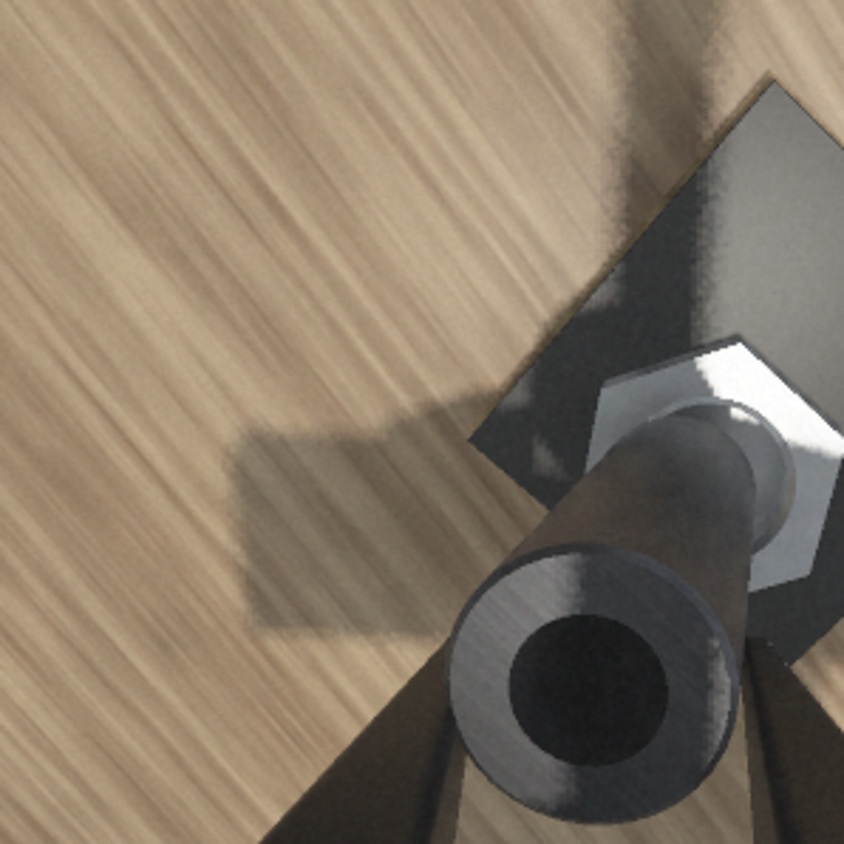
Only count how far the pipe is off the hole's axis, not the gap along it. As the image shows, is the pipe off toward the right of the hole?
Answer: No
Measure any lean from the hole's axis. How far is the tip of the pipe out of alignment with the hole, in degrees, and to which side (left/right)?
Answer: 3 degrees, right
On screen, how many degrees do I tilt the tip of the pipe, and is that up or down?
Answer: 5°, up
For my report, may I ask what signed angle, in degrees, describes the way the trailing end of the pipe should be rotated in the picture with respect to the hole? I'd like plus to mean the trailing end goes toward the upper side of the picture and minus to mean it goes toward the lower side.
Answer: -5°
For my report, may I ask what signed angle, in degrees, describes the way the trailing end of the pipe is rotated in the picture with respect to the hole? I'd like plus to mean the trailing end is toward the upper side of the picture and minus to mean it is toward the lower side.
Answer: +5°
